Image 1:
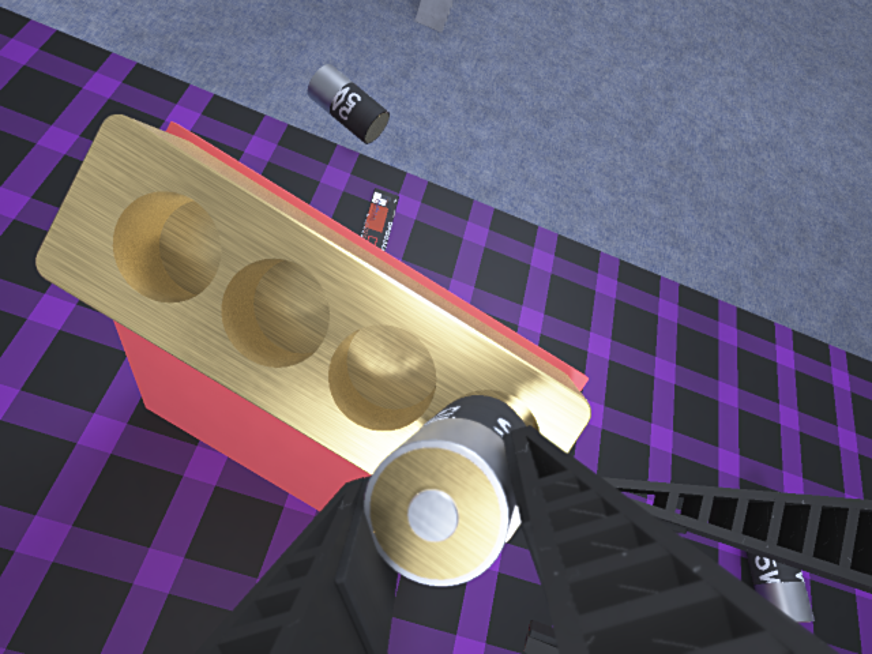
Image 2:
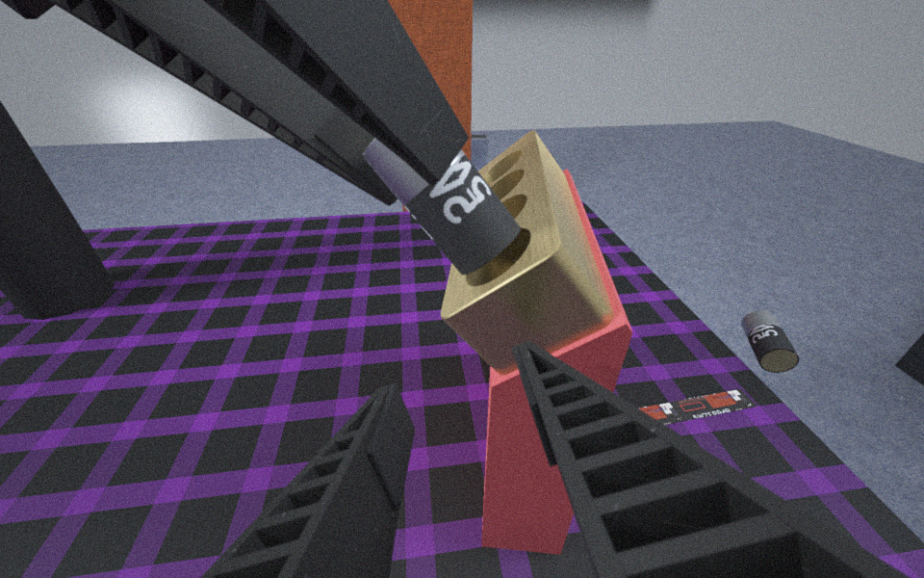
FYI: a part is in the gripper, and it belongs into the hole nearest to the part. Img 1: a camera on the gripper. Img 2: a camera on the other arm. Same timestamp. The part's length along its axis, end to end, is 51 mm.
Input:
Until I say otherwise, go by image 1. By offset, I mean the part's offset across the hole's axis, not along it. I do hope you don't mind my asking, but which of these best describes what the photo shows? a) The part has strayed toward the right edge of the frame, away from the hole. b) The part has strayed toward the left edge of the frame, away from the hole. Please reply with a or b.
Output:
b

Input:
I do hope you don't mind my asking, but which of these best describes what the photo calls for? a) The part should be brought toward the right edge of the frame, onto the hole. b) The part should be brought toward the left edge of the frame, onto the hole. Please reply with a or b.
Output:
a

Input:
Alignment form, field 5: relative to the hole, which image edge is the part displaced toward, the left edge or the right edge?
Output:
Left edge

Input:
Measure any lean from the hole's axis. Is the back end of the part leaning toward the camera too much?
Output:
Yes

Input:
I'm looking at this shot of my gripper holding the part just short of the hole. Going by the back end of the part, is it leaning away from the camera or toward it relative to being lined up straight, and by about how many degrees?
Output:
Toward the camera, 4°

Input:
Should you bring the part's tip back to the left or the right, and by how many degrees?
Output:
The left, 9°

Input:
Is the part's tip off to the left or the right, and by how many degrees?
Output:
The right, 9°
